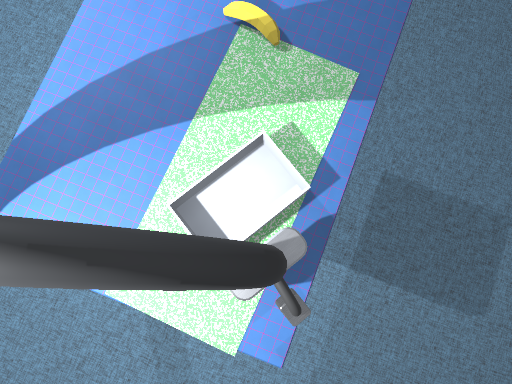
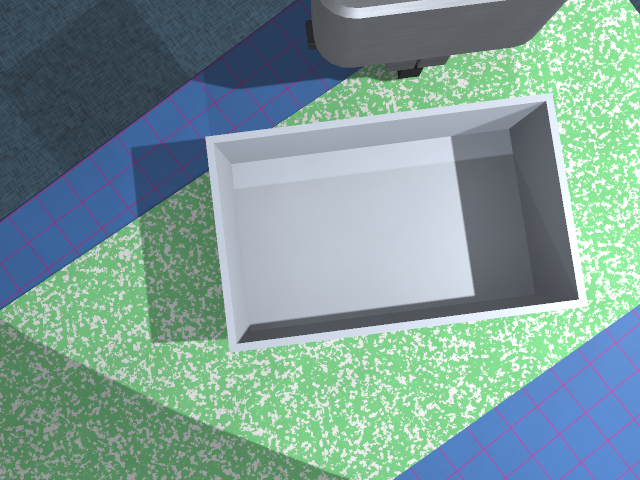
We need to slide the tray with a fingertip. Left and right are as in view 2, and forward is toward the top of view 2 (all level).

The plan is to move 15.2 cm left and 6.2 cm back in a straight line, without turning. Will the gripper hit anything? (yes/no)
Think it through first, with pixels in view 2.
Path of the gripper's tip: [406, 63] to [164, 160]
Height above the table: 0.8 cm to 0.8 cm
After 12.7 cm, a finger hits the tray at [244, 144].
Answer: yes
